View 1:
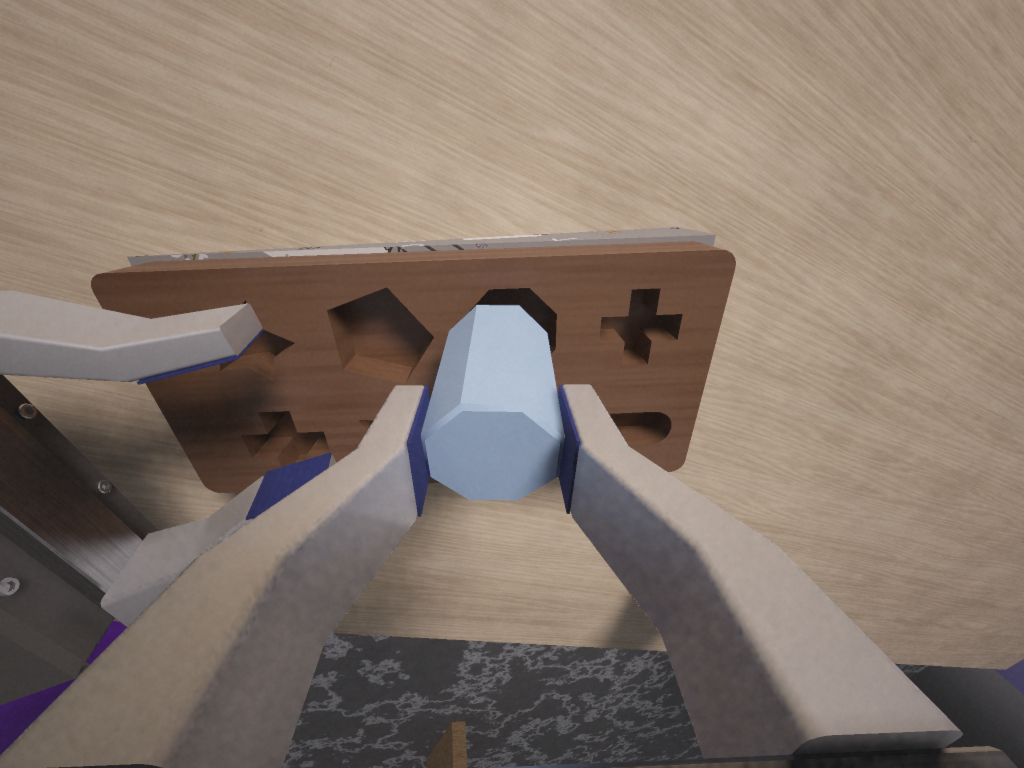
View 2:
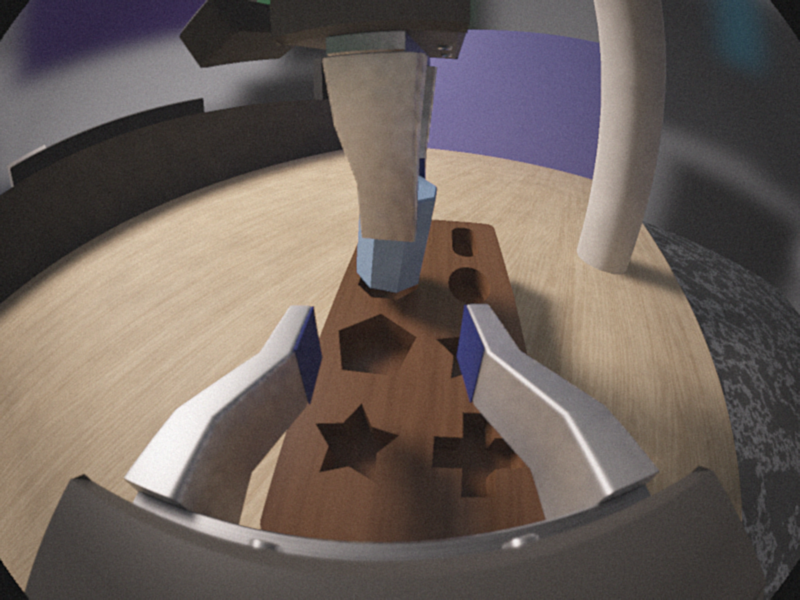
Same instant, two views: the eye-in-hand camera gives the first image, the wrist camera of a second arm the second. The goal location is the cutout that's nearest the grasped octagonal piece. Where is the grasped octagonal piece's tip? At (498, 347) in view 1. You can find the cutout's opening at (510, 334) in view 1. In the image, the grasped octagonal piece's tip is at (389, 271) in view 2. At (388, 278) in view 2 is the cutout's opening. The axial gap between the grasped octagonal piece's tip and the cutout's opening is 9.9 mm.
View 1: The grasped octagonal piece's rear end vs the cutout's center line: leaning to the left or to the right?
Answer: Left
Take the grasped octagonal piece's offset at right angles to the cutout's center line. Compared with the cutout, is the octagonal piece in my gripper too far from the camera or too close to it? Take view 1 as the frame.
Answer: It's too far from the camera.
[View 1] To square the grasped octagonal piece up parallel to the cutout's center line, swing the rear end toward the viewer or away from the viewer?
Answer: Toward
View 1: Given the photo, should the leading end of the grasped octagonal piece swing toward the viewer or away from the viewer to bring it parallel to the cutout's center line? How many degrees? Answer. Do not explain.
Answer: Away, 7.6 deg
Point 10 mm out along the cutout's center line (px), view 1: (511, 344)
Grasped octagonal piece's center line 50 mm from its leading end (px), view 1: (493, 446)
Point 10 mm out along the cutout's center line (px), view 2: (388, 265)
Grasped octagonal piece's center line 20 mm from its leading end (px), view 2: (392, 243)
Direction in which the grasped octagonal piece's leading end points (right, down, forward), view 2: [-0.12, 0.69, 0.71]
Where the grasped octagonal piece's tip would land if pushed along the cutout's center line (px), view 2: (389, 284)
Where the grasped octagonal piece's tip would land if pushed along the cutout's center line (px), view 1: (497, 337)
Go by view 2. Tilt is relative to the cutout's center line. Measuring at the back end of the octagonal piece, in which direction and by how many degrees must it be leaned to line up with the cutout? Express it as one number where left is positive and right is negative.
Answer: +7.2°
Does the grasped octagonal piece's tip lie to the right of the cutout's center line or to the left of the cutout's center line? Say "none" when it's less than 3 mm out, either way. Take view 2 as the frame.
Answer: none
